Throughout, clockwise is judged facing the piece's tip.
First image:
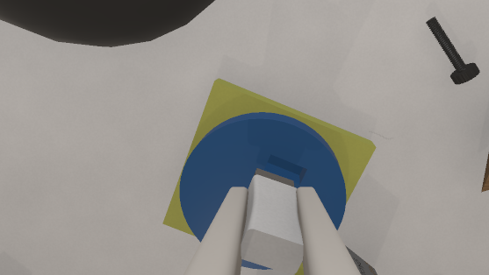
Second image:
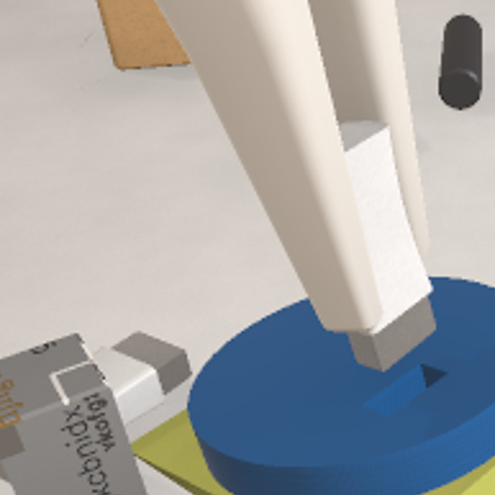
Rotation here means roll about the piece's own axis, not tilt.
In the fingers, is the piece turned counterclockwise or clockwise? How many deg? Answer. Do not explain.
20.9° counterclockwise

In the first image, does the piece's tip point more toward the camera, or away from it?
Away
